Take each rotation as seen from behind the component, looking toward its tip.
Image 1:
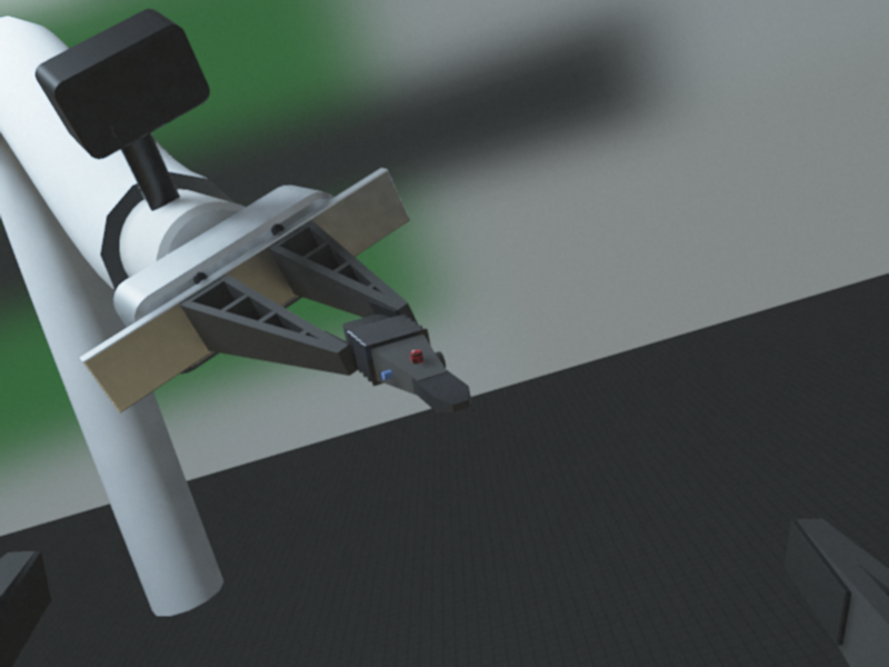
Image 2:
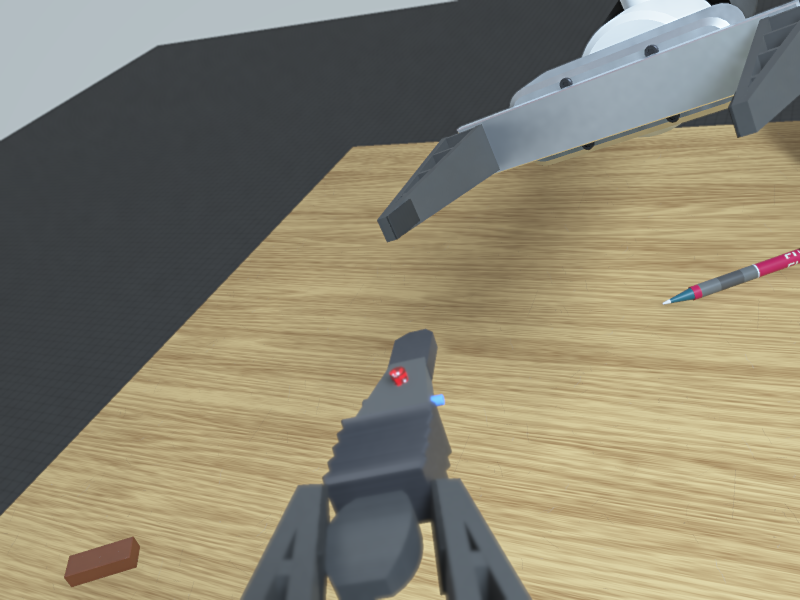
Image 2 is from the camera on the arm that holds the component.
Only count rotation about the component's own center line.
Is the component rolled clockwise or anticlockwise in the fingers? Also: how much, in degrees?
anticlockwise, 17 degrees

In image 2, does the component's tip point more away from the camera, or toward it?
away
